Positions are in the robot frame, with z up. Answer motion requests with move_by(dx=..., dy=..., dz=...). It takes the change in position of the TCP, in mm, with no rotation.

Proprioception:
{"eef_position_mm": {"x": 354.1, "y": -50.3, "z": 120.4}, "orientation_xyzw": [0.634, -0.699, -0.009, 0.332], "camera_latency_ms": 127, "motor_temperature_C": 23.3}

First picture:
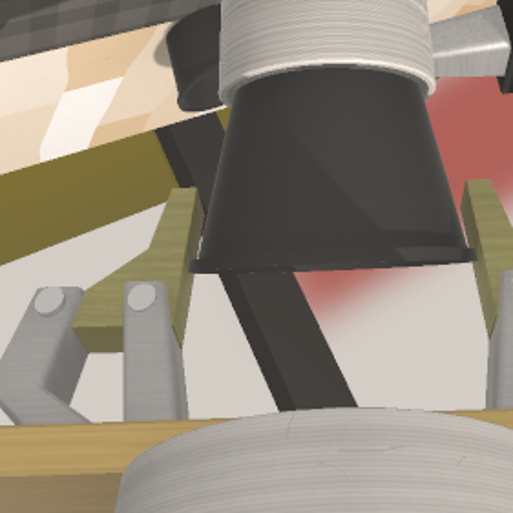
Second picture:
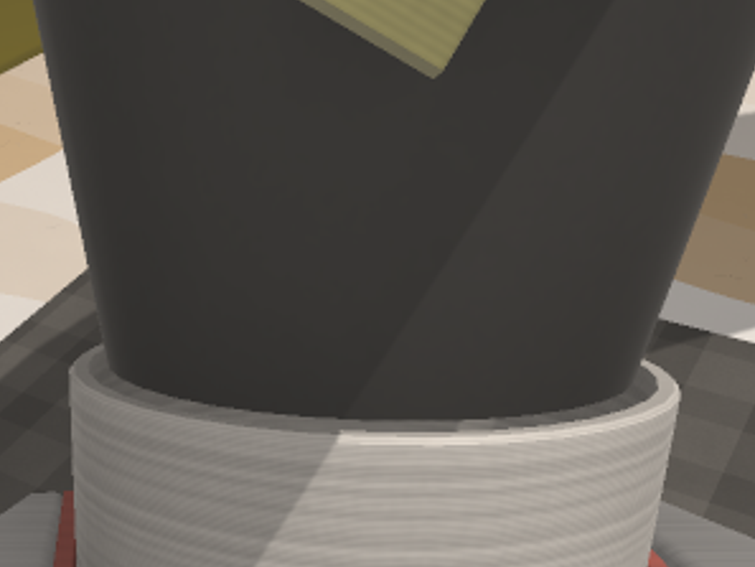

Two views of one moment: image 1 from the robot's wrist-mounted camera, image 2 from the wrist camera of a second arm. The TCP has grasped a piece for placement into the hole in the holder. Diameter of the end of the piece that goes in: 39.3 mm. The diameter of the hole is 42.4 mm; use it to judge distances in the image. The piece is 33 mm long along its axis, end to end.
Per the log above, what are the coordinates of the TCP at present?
{"x": 354.1, "y": -50.3, "z": 120.4}
